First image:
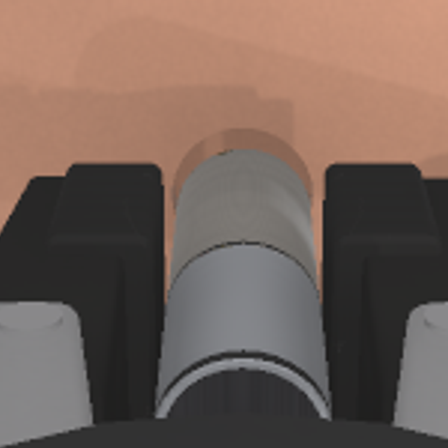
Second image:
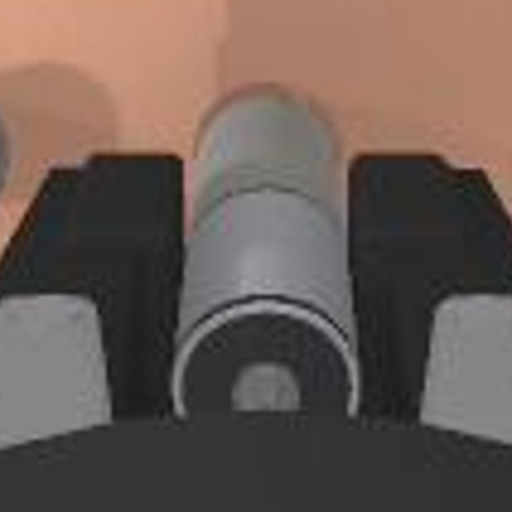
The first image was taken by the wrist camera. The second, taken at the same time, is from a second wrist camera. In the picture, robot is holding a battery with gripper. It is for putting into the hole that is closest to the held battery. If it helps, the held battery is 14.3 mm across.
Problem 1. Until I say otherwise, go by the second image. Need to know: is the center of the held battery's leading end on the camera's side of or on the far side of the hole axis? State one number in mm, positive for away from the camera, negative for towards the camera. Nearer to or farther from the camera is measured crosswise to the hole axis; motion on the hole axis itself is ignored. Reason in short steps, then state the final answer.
The second image: tip at (266, 161), hole at (267, 151)
The first image: tip at (243, 211), hole at (242, 195)
Let g be the gap along the axis, d the offset away from the second image's camera, and s the offset to the right in the second image
s ≈ -0.1 mm
In the second image it looks 1.0 mm out along the axis: 0.34 g + 0.94 d = 1.0
In the first image it looks 1.7 mm out along the axis: 0.35 g - 0.94 d = 1.7
Solving: g = 3.9 mm, d = -0.4 mm
Answer: -0.4
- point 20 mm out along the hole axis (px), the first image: (242, 268)
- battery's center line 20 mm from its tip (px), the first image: (243, 287)
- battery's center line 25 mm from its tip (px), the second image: (266, 257)
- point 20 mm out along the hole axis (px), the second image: (267, 222)
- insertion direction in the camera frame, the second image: [0.00, -0.43, 0.90]
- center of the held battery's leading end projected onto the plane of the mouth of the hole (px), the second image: (266, 148)
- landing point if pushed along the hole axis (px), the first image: (243, 198)
